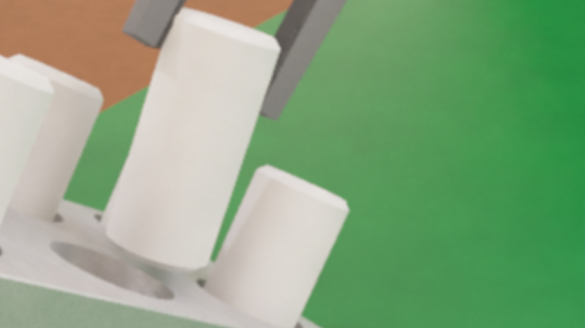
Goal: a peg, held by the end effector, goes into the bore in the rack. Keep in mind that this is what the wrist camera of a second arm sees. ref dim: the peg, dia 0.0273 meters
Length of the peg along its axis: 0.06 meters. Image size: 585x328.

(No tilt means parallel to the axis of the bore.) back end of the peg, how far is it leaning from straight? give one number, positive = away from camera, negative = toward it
-7°
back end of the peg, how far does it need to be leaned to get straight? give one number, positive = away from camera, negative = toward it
+7°
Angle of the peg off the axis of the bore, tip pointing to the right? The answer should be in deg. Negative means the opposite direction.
+6
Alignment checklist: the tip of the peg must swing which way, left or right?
left
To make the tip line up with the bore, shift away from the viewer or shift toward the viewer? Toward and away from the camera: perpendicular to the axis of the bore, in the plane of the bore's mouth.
toward
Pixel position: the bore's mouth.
(112, 270)
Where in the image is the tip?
(155, 252)
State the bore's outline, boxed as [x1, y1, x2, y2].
[49, 241, 175, 300]
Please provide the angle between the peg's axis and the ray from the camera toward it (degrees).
74°
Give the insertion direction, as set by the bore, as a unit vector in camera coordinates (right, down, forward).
[-0.41, 0.90, 0.15]
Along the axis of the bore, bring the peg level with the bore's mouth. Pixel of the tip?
(147, 271)
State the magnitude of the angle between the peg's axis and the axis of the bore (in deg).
9°
